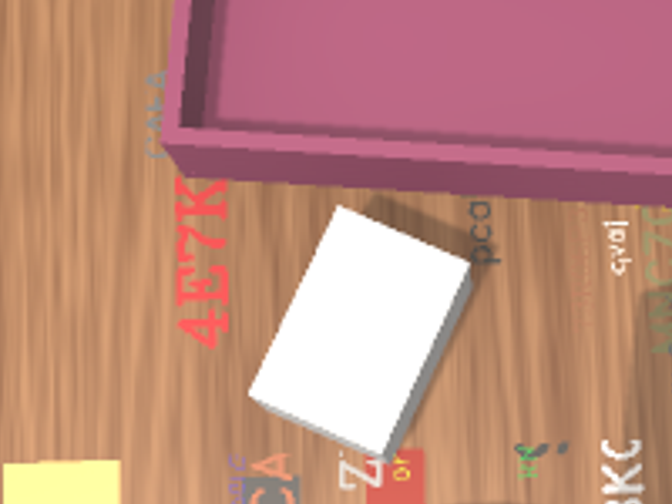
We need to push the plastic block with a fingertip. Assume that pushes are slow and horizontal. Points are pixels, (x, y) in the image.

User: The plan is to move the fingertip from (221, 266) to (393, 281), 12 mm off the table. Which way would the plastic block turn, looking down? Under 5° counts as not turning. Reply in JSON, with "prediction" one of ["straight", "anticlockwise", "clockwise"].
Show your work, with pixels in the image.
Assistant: In the image, it goes mostly right.
The center of mass is at (365, 339).
The push's line passes above the center of mass.
Pushing right, above the center of mass, turns it clockwise.
Answer: {"prediction": "clockwise"}
